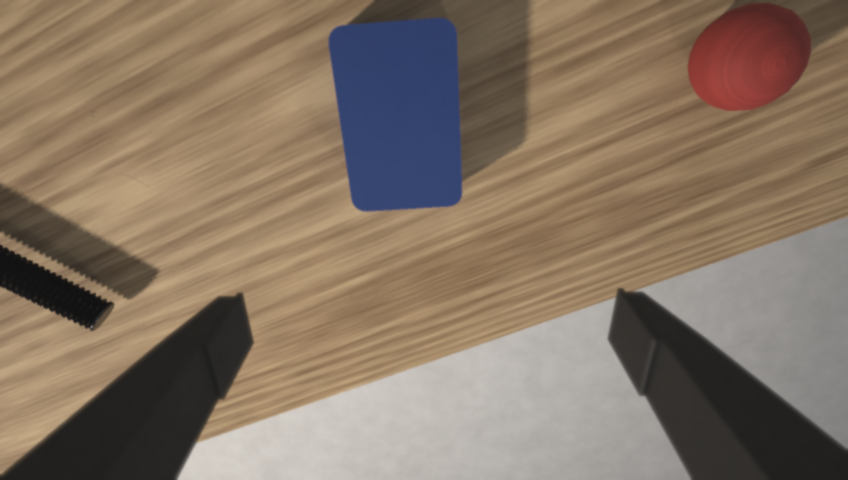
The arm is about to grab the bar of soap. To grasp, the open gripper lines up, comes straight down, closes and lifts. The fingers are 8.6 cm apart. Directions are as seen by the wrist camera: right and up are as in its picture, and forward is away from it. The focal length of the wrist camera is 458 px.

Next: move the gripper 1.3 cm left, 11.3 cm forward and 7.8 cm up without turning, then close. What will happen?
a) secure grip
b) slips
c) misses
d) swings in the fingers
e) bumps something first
a

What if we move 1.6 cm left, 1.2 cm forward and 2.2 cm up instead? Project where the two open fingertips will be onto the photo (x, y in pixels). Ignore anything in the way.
(207, 228) and (533, 223)

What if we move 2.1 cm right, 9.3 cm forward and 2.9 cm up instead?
(378, 215) and (573, 212)

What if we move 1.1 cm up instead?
(249, 271) and (611, 266)

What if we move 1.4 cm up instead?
(249, 260) and (611, 256)

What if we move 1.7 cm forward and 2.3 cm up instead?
(272, 224) and (586, 220)

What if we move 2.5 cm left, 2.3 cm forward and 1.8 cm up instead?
(193, 241) and (491, 237)
